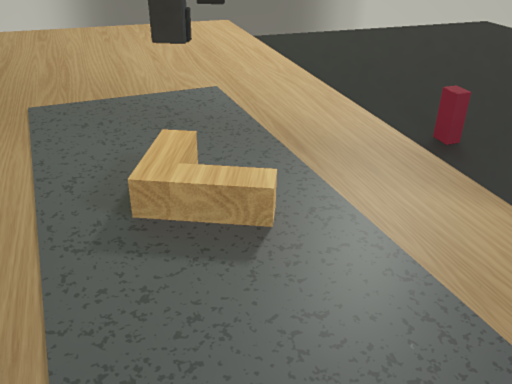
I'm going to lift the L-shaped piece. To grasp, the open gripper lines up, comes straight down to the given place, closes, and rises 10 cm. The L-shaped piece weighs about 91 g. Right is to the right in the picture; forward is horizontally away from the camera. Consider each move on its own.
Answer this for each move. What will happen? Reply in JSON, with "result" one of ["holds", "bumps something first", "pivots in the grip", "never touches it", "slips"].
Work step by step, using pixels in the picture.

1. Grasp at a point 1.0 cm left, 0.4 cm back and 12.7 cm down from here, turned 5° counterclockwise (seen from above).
Open fingertips: [177, 246] and [197, 168]
Their height above the table: 1.1 cm
Way in: a finger hits the L-shaped piece at [185, 143].
Answer: {"result": "bumps something first"}

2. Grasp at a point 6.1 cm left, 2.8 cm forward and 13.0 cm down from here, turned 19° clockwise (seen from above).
Open fingertips: [80, 217] and [167, 156]
Their height above the table: 0.9 cm
Way in: a finger hits the L-shaped piece at [161, 131].
Answer: {"result": "bumps something first"}

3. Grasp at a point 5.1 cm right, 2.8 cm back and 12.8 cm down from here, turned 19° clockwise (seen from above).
Open fingertips: [239, 266] and [301, 187]
Their height above the table: 1.1 cm
Way in: clear.
The fingers overlap it by 2.1 cm from their tips.
They meet a corner or a slope.
That's too steep for friction to hold.
Answer: {"result": "slips"}

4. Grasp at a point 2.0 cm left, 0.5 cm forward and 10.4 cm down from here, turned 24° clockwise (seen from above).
Open fingertips: [121, 202] and [216, 142]
Their height above the table: 3.4 cm
Way in: clear.
Between the pads: nothing. They close 0.3 cm short of it.
Answer: {"result": "never touches it"}

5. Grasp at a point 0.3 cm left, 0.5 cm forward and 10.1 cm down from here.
Open fingertips: [180, 203] and [210, 134]
Their height above the table: 3.8 cm
Way in: clear.
Between the pads: nothing. They close 0.6 cm short of it.
Answer: {"result": "never touches it"}
